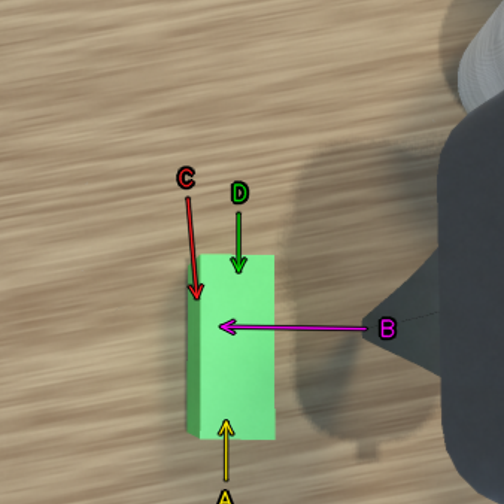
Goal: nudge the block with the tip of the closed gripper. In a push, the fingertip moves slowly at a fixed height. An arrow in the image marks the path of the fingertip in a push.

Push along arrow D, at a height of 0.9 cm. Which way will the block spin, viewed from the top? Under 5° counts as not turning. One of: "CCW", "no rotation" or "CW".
no rotation
